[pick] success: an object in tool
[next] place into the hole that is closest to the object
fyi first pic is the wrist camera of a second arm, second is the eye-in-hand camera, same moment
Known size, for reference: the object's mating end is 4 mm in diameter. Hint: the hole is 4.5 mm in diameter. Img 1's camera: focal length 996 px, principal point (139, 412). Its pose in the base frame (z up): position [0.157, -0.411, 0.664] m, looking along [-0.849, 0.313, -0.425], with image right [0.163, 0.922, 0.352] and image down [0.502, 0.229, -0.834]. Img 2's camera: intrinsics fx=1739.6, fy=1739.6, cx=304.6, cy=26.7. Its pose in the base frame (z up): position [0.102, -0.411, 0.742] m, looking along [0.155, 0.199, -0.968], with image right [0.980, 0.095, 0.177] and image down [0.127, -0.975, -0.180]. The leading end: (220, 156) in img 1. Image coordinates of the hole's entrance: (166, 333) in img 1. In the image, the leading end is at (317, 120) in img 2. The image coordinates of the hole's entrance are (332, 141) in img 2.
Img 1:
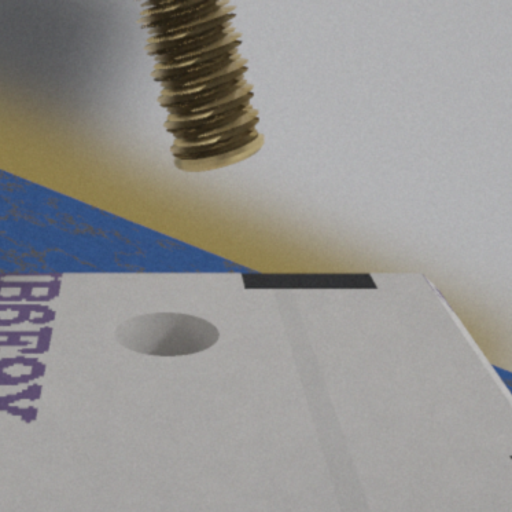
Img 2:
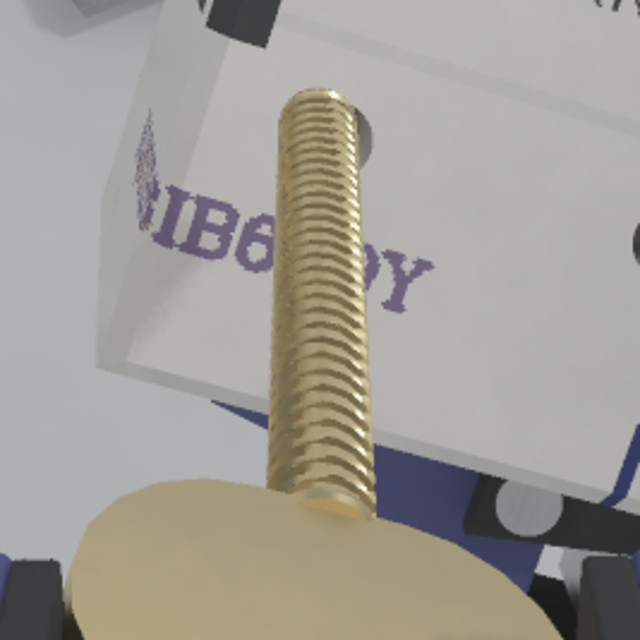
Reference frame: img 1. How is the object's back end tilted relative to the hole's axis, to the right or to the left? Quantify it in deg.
left, 16°

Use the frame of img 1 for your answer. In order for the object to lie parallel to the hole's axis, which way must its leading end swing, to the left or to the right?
left
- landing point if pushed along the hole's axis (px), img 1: (214, 311)

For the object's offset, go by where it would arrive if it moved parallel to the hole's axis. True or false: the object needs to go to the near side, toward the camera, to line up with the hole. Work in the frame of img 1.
True
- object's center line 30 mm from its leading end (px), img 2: (320, 519)
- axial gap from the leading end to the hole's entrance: 6.9 mm
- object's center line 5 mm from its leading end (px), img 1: (190, 33)
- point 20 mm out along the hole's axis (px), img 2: (387, 250)
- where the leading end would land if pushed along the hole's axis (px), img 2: (303, 91)

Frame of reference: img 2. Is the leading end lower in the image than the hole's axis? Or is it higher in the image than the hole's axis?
higher

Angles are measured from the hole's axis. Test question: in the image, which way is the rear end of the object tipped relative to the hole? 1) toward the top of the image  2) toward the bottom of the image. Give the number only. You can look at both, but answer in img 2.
2

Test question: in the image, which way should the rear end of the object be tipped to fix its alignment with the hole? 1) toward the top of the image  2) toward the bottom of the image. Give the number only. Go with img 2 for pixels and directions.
1
